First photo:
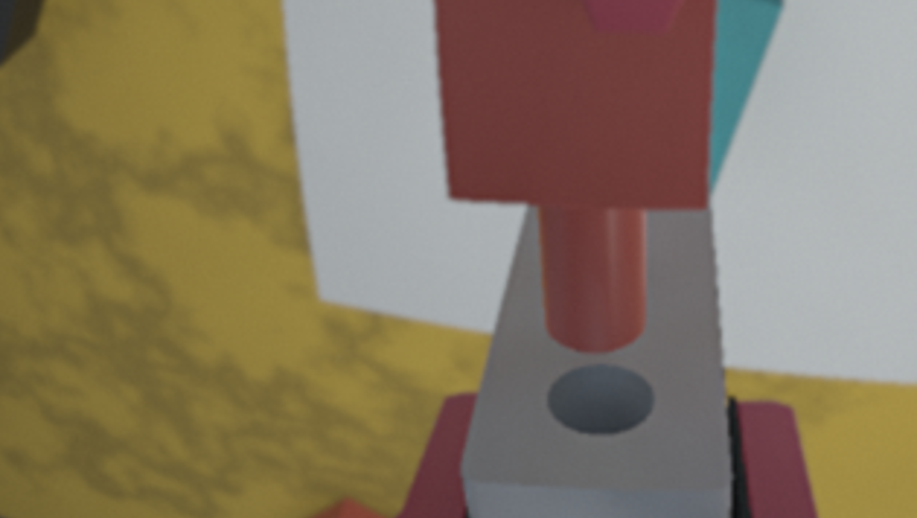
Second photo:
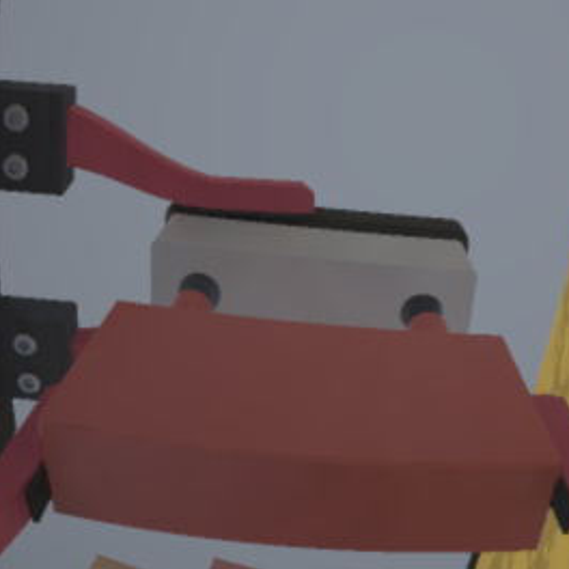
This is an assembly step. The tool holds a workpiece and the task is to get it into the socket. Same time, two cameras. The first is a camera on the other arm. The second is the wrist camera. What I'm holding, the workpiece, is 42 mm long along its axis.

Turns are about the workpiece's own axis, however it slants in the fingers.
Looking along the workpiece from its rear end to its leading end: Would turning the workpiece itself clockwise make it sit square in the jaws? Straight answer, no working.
No
